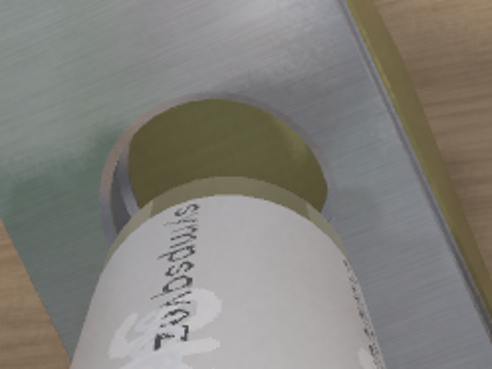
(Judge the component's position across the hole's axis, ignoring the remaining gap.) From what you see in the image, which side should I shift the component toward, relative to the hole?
The left
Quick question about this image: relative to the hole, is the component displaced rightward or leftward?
It's displaced rightward.
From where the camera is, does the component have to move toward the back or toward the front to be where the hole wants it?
back
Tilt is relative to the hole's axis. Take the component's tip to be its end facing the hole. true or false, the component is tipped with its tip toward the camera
false
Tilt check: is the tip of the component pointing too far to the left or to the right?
left
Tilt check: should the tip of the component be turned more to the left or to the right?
right
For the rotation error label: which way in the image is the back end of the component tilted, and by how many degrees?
Right, 5°
